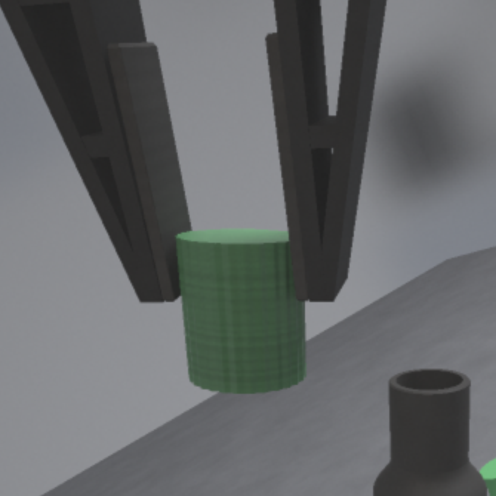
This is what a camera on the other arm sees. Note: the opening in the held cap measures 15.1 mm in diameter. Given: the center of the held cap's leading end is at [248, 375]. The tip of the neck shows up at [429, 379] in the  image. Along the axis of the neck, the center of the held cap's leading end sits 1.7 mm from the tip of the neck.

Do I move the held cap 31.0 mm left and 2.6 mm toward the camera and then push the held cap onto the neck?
Not yet. That move goes the wrong way. Swing the held cap's back end 3° left, pivoting on its leading end. Move the held cap 31.0 mm right and 2.6 mm toward the camera. Then guide it straight on.
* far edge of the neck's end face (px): [423, 368]
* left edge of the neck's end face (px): [388, 381]
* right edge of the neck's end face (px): [469, 377]
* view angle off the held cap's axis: 73°
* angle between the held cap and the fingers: 8°
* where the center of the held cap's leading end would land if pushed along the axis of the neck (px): [249, 384]
